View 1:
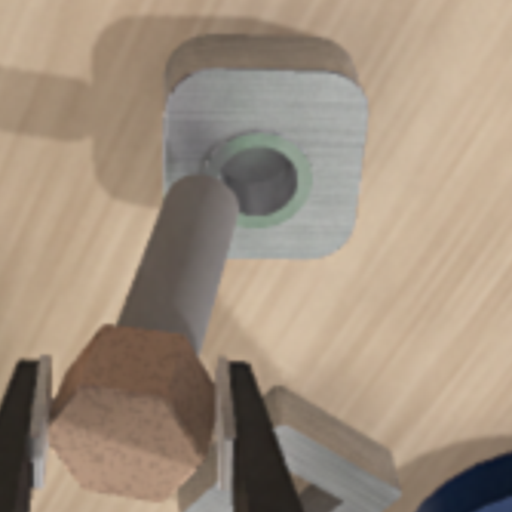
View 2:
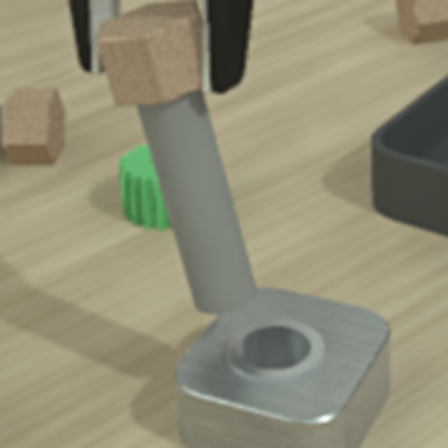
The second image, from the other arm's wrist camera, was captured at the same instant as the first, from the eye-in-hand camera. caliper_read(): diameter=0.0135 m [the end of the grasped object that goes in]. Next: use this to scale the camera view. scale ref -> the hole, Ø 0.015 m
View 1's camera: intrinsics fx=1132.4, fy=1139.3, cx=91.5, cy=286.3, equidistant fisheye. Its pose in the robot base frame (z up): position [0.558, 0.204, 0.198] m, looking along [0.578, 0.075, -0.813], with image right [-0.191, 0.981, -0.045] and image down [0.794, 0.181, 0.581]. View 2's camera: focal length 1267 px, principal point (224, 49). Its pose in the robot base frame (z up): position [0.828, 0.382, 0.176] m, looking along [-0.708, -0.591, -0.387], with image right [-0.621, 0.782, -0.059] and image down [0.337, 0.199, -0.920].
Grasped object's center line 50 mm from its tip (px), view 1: (141, 389)
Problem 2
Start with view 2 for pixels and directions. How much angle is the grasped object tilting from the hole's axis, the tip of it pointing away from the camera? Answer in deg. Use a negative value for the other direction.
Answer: -5
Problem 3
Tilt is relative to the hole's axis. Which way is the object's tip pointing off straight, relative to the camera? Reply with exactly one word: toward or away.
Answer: toward
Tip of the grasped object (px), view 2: (225, 296)
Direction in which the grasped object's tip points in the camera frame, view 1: [0.25, -0.57, 0.78]
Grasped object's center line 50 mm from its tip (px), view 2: (163, 76)
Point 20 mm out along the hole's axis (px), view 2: (270, 265)
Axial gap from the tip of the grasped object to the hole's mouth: 9.6 mm
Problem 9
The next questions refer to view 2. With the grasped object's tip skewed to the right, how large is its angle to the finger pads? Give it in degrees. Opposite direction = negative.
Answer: 12
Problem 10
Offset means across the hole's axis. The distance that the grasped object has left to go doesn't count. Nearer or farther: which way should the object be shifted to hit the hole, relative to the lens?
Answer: Nearer
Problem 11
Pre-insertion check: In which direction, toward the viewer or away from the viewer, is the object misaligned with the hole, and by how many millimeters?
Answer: Away from the viewer, 5.3 mm
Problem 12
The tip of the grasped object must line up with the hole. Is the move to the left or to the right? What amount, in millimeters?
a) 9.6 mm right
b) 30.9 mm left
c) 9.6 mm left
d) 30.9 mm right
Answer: a
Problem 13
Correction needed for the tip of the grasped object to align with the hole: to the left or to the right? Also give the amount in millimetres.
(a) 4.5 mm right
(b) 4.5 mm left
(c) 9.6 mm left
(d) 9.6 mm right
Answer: d
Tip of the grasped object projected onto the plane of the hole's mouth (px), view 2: (228, 335)
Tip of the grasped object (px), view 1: (201, 207)
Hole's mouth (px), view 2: (274, 347)
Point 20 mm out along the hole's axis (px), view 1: (267, 241)
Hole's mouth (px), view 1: (258, 182)
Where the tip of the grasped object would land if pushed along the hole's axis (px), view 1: (199, 180)
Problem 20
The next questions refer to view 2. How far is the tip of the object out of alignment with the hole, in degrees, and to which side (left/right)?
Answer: 11 degrees, right
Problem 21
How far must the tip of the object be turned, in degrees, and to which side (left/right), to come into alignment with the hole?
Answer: 11 degrees, left
